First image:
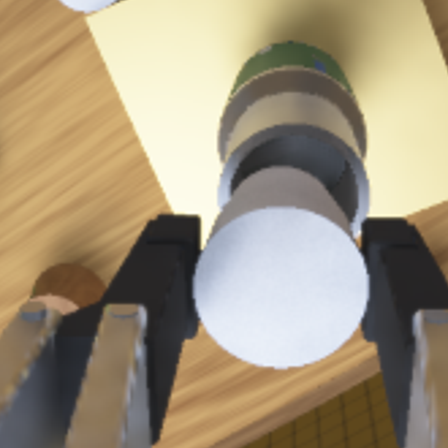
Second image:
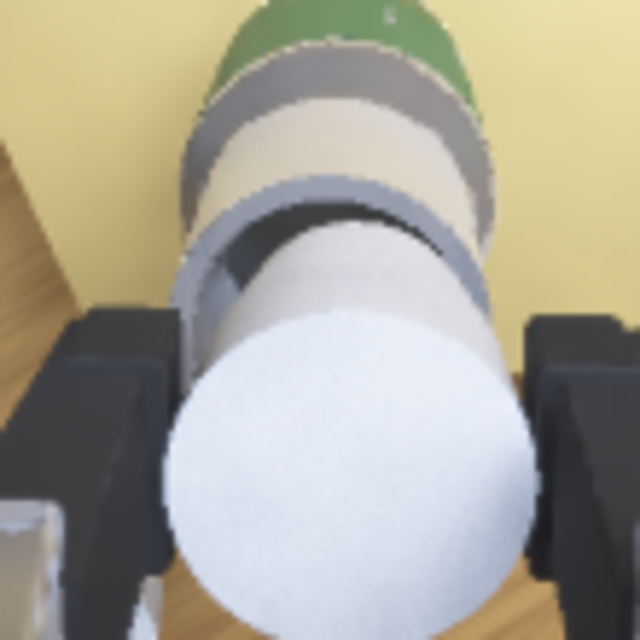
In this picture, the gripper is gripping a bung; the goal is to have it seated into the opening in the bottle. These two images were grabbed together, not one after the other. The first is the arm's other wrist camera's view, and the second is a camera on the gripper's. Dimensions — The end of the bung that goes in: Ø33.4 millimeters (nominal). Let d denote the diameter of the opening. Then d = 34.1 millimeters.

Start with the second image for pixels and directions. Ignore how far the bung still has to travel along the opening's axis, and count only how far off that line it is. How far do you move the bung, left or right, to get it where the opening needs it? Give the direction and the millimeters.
3.2 mm left
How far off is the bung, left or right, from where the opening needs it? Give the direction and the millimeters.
3.2 mm right
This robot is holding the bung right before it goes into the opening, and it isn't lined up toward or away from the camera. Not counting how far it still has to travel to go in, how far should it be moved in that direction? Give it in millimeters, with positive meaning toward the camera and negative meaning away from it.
-2.9 mm
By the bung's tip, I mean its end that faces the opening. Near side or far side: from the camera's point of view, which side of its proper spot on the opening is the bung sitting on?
Near side
